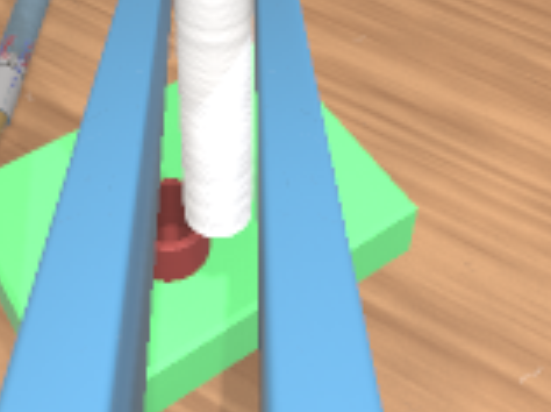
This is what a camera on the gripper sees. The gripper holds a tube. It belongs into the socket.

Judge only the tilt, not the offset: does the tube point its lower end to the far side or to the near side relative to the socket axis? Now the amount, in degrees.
Near side, 4°
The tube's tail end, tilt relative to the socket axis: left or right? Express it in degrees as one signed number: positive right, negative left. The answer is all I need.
-1
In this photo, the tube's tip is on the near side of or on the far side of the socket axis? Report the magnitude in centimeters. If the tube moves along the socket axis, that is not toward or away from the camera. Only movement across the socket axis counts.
Near side, 0.61 cm
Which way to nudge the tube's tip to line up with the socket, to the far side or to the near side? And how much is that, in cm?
Far side, 0.61 cm
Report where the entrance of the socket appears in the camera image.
[169, 212]
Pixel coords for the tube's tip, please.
[218, 209]
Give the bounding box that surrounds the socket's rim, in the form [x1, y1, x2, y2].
[135, 183, 202, 242]
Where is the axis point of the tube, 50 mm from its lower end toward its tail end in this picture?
[214, 12]
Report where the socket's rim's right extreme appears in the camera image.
[202, 211]
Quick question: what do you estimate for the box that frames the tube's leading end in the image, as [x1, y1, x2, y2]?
[184, 181, 251, 238]
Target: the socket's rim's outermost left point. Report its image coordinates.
[135, 213]
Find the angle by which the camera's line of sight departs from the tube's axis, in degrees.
38°
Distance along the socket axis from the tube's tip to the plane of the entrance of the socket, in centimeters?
0.97 cm
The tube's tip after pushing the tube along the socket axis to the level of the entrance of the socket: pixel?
[217, 237]
